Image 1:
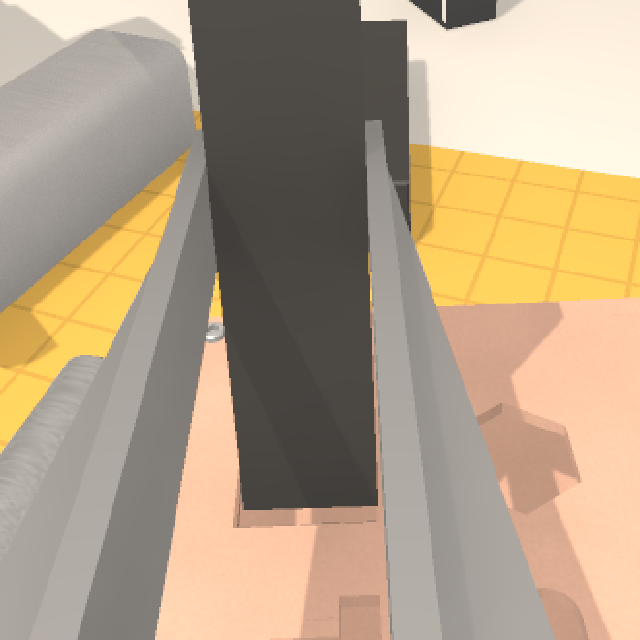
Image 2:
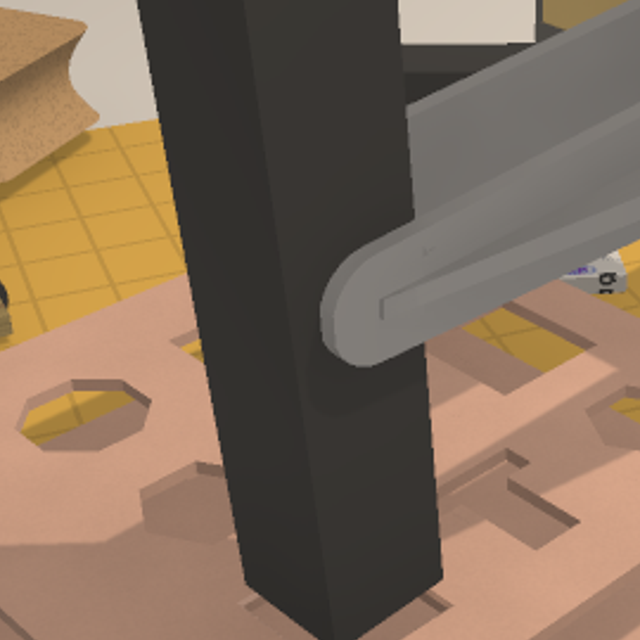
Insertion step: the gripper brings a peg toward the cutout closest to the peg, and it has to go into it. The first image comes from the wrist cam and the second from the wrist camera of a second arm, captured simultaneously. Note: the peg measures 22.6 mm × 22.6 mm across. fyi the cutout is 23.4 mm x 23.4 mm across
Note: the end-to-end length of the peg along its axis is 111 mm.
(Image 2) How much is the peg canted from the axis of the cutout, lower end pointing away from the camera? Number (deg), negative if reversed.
2
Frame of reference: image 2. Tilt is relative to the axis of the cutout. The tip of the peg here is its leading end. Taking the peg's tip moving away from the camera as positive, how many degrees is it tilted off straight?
2°
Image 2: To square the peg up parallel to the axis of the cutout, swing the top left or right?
right
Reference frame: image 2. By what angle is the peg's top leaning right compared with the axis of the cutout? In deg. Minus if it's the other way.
-3
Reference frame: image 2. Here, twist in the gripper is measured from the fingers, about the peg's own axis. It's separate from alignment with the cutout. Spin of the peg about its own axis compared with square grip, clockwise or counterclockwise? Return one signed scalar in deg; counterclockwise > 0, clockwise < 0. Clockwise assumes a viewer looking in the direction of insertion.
0
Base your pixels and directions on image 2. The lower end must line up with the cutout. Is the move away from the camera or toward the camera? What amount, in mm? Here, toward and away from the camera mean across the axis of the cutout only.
toward, 1.8 mm
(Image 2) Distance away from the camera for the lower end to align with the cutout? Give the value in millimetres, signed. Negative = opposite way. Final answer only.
-1.8
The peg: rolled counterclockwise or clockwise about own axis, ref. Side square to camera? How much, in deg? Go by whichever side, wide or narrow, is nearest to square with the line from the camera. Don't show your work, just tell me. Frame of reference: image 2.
counterclockwise, 36°
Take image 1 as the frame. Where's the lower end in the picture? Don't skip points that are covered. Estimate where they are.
(312, 459)
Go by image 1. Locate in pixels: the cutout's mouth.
(306, 464)
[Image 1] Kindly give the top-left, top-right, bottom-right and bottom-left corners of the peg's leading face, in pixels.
(258, 418), (370, 414), (374, 505), (248, 510)
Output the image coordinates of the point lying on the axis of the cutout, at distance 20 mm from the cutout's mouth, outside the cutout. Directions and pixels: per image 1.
(298, 382)
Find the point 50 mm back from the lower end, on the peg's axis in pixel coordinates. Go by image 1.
(296, 219)
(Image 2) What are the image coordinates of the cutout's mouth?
(345, 604)
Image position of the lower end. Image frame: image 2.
(344, 585)
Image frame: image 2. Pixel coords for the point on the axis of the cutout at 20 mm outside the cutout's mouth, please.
(340, 505)
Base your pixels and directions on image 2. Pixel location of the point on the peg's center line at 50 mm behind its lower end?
(310, 325)
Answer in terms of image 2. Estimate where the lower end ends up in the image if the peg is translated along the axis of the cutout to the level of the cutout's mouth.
(345, 596)
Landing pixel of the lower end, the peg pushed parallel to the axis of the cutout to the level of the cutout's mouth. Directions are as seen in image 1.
(313, 469)
